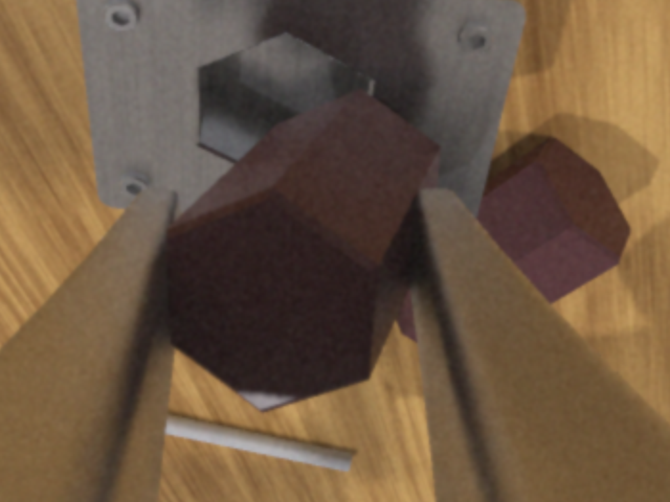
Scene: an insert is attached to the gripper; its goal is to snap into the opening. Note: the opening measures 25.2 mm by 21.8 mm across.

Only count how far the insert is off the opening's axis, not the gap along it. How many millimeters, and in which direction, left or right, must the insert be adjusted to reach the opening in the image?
9.9 mm, left
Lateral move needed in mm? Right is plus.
-9.9 mm
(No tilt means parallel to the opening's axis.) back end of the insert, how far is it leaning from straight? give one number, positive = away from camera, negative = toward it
-24°
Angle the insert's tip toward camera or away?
toward
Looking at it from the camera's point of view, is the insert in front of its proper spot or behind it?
behind
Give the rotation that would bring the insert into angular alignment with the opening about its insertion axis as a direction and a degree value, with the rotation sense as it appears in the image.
clockwise 4 deg
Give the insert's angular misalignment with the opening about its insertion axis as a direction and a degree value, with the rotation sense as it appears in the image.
anticlockwise 4 deg
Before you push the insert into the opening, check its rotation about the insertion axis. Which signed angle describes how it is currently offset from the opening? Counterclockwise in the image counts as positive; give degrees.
+4°
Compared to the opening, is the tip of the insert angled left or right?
Right.
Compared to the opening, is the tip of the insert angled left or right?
Right.
